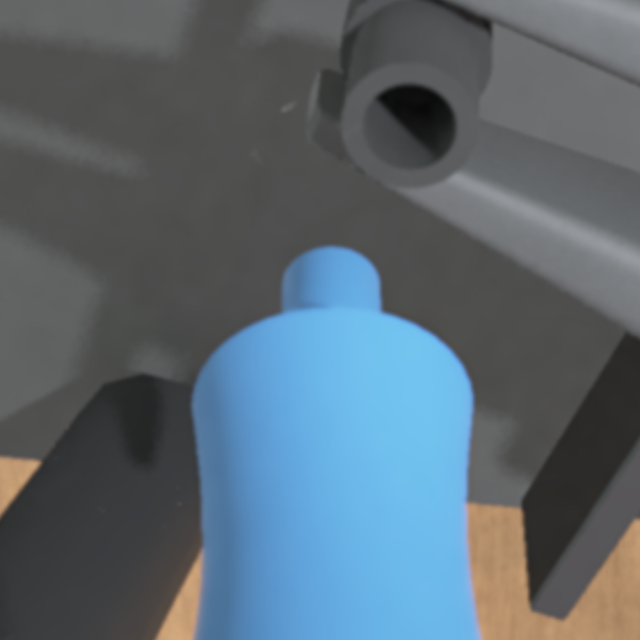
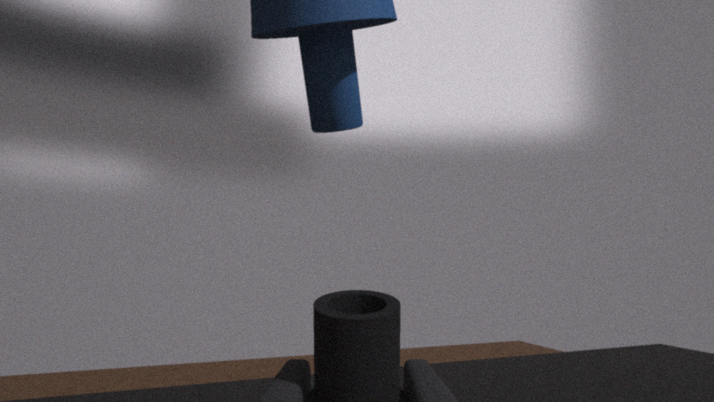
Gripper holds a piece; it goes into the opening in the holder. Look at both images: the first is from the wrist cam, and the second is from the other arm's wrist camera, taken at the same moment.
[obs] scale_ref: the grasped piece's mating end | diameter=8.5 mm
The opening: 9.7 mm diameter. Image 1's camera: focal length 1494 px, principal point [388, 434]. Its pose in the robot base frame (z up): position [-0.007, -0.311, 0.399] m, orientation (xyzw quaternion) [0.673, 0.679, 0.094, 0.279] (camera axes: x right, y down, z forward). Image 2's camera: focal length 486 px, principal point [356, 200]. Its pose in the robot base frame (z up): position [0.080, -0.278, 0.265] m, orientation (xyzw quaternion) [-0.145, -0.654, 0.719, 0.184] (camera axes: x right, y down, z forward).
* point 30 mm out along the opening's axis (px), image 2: [356, 115]
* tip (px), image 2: [337, 128]
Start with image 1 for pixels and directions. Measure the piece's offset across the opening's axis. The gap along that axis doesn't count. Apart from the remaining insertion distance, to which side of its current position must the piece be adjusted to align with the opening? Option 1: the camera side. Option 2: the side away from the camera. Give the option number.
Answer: 1
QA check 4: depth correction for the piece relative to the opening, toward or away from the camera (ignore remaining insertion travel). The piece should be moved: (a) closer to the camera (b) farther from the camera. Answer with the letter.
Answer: a
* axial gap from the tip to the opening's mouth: 2.81 cm
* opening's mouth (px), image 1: [409, 127]
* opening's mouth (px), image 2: [356, 303]
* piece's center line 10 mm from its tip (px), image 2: [329, 65]
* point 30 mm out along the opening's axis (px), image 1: [395, 285]
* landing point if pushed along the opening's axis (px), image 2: [338, 293]
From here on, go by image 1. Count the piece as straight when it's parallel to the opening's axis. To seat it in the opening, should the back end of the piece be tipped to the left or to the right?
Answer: left
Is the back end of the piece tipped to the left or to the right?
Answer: right
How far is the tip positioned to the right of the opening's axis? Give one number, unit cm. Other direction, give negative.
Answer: -0.56
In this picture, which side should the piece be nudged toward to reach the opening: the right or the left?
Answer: It should be nudged toward the right.
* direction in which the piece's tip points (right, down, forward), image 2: [0.12, 0.96, 0.27]
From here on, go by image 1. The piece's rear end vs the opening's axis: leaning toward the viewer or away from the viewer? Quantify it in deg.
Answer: away, 9 degrees
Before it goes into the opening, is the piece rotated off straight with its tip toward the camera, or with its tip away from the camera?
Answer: It's rotated with its tip toward the camera.
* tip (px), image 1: [330, 282]
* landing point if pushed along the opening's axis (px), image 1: [353, 135]
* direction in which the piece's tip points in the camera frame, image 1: [-0.04, -0.74, 0.67]
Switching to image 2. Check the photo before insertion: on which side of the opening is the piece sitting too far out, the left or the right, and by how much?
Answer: The left, 3.1 mm
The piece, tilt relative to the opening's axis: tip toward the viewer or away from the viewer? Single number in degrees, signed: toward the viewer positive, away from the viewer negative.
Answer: -8
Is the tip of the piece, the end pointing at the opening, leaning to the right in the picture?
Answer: Yes
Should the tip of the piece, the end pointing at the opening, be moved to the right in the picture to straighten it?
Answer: No
